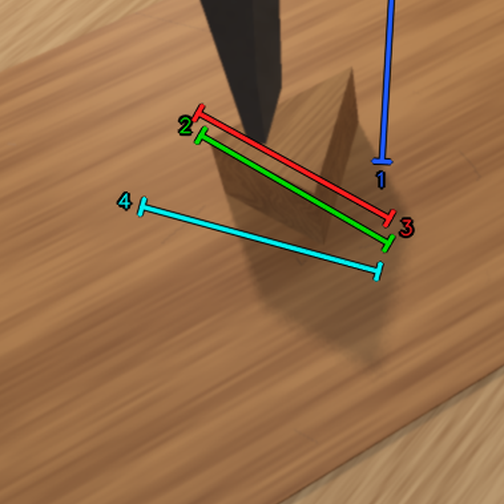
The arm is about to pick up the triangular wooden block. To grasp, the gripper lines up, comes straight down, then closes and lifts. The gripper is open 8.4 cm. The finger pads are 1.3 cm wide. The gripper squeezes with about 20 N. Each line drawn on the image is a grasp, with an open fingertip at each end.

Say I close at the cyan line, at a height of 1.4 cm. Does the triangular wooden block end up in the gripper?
No.
